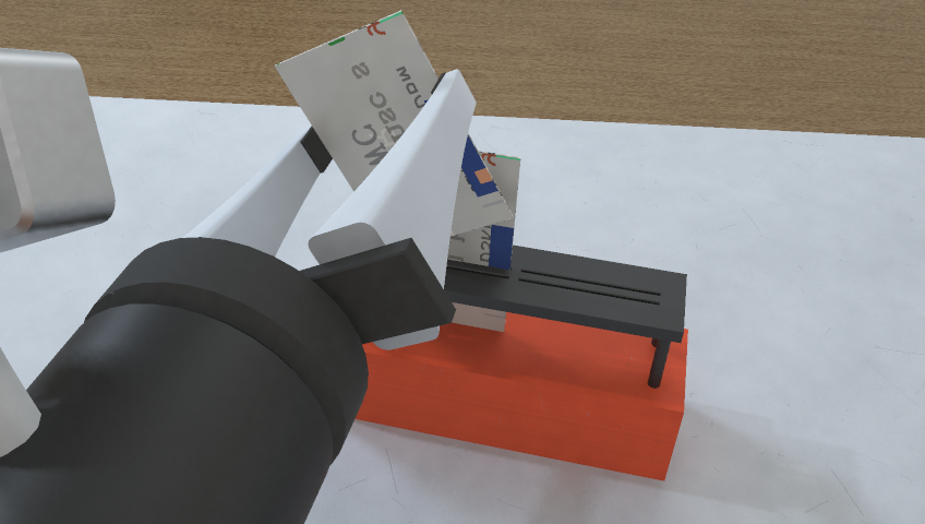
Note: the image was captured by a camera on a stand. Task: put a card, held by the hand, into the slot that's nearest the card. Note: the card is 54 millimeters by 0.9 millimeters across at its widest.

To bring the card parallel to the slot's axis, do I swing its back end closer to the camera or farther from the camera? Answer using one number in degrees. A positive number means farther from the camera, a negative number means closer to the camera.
-8
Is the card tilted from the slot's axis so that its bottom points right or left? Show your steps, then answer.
Bottom at (451,235)
50 mm back along its center line: (387,127)
If it were straight, that would be at (456,122)
The difference has a component of 69.4 px left
At about 2.84 px/mm, that's 69.4 / 2.84 = 24.4 mm
Its back end leans asin(24.4 / 50) = 29° that way, so its bottom points right
Answer: right
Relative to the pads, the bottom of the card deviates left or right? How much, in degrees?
0°
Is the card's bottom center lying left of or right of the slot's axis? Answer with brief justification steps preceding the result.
Bottom at (451,235), slot at (440,265)
Gap along the axis ≈ 15.5 mm
Pushed straight in, it lands at (450,266)
Its miss has a component of 9.9 px right
Scale that way ≈ 2.54 px/mm
Offset = 9.9 / 2.54 = 3.9 mm
Answer: right
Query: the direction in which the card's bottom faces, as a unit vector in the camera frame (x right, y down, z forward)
[0.45, 0.76, 0.46]
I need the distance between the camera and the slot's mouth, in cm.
36.6 cm
